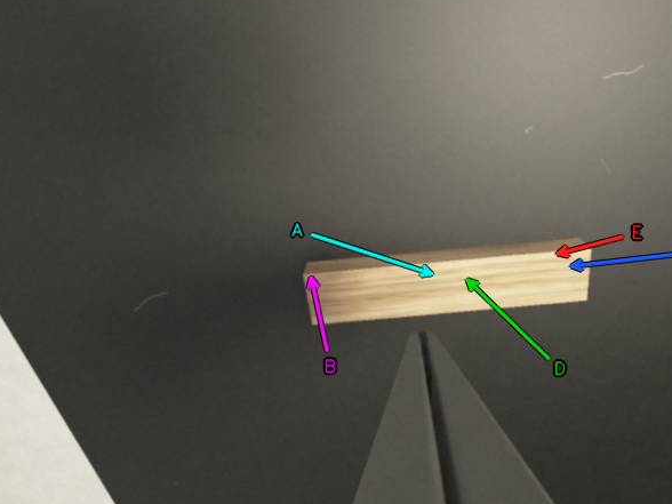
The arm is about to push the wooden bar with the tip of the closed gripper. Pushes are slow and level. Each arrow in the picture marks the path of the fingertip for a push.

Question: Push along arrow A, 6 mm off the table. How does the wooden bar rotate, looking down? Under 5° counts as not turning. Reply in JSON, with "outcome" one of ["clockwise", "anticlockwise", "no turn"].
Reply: {"outcome": "anticlockwise"}
